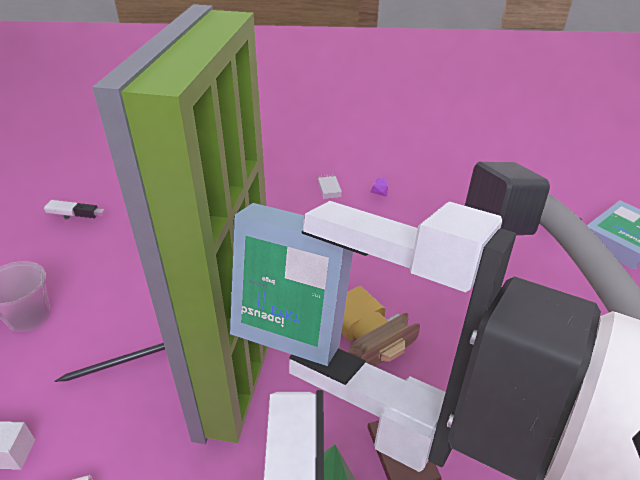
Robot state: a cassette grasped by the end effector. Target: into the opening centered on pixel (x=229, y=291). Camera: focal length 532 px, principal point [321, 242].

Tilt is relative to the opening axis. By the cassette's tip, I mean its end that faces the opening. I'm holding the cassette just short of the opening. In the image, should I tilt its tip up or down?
Down

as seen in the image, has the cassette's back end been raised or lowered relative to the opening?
it's been lowered.

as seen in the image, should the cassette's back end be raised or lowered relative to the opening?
it should be raised.

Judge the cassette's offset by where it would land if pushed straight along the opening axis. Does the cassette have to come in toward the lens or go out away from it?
out

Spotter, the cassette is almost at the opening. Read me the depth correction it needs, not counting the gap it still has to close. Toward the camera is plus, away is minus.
-15.0 mm

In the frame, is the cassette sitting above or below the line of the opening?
Above

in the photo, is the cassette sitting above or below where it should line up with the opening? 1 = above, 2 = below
1

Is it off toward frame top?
Yes

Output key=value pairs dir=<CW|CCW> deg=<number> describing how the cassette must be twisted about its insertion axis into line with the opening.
dir=CCW deg=16

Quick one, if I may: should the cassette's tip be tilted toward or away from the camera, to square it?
Toward
